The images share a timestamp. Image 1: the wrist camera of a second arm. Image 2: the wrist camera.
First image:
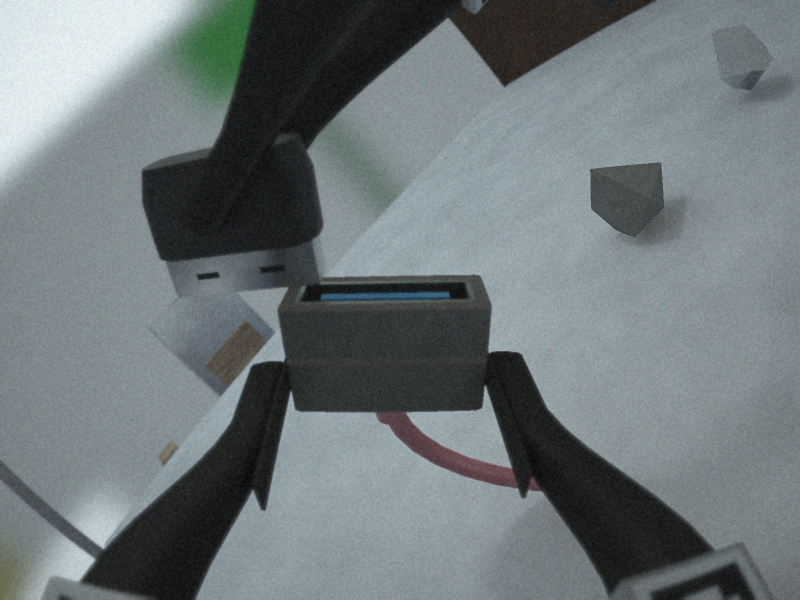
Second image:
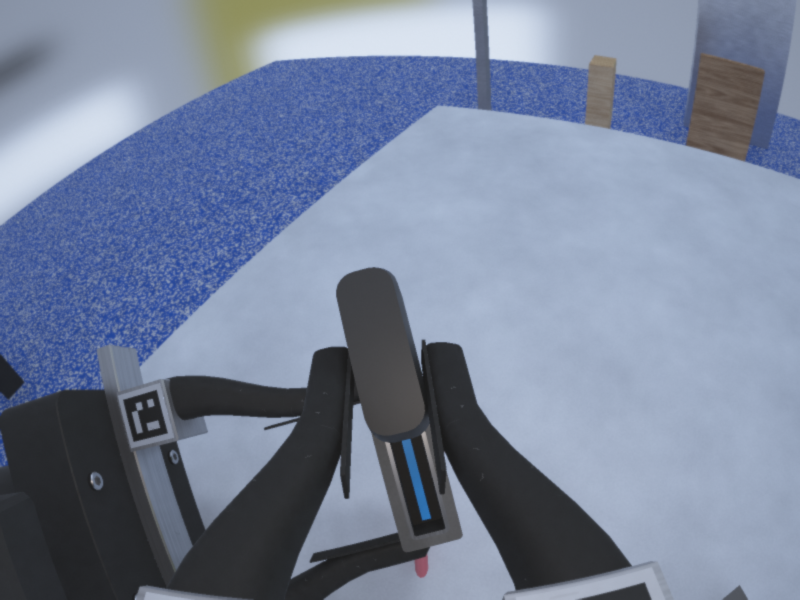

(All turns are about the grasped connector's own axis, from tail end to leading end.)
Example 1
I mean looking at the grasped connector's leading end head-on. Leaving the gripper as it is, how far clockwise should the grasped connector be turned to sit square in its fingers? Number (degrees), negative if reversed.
-11

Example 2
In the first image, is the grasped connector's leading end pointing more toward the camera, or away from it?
Away

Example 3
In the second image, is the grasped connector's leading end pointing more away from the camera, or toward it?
Away
